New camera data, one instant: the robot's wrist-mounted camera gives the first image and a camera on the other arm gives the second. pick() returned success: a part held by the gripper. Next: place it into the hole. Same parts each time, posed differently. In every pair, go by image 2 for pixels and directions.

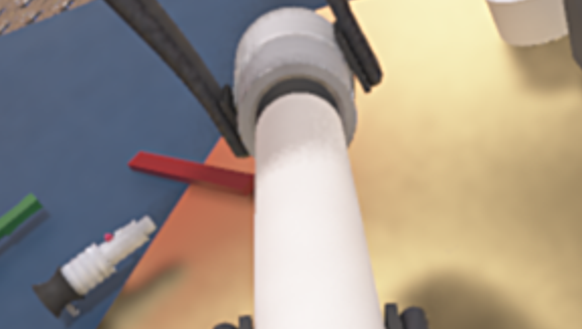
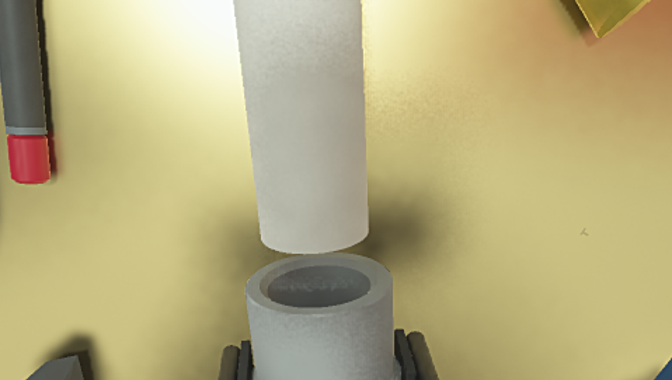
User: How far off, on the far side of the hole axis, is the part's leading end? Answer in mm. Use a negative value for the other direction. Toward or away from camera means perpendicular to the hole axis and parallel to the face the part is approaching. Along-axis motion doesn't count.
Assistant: 0.0

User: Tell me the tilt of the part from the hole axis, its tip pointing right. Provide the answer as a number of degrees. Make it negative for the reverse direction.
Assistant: 0

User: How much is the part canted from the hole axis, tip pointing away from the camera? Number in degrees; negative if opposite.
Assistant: 0

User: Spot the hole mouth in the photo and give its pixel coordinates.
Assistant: [318, 280]

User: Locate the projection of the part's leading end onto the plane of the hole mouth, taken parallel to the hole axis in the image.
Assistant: [318, 280]

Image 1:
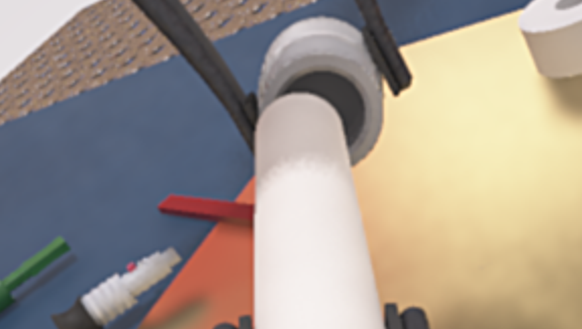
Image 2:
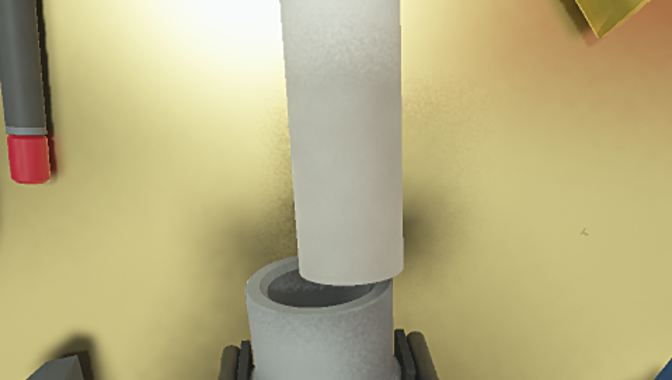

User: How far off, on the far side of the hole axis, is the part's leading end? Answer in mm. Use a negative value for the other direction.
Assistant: 1.4

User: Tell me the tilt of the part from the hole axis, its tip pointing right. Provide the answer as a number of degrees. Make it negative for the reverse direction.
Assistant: 0

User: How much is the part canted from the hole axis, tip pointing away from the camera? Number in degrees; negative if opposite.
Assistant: -7

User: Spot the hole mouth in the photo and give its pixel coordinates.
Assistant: [318, 280]

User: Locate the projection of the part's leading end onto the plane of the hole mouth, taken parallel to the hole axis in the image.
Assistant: [351, 275]

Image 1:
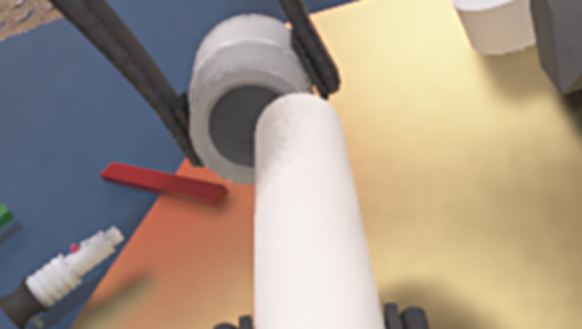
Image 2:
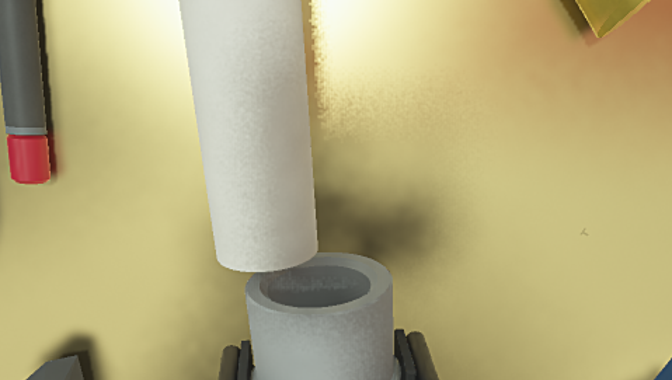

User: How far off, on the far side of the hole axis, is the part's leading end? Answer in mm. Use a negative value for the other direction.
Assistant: 6.2

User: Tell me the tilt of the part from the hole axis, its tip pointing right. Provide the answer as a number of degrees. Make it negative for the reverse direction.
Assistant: 0

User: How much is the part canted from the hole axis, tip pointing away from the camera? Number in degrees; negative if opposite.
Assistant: -1

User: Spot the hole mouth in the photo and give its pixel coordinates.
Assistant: [318, 280]

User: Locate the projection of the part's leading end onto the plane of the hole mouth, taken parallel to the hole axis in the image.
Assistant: [269, 272]

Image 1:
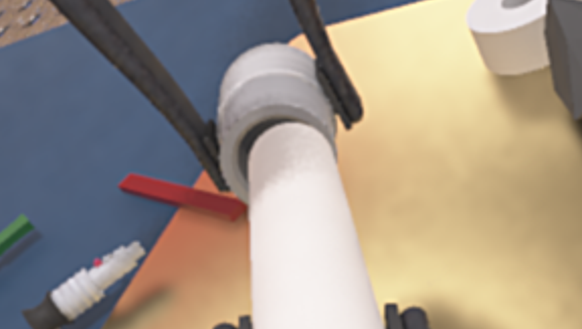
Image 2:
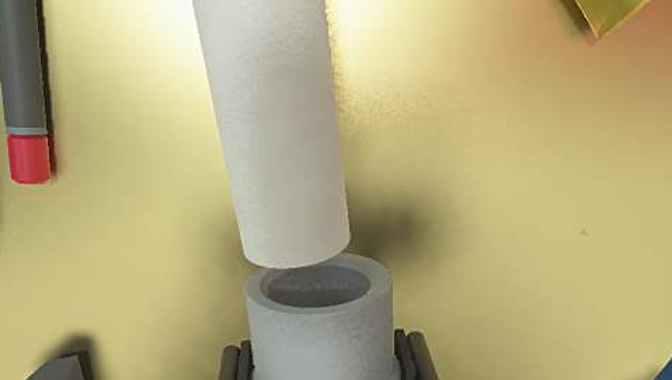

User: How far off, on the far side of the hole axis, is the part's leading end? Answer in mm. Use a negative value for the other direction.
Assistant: -0.4

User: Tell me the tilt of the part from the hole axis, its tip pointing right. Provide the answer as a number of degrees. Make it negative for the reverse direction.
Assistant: 3

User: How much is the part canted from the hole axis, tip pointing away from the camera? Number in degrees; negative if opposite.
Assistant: 4

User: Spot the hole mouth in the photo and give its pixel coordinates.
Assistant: [318, 280]

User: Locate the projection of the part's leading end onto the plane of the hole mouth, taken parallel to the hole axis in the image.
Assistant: [300, 282]
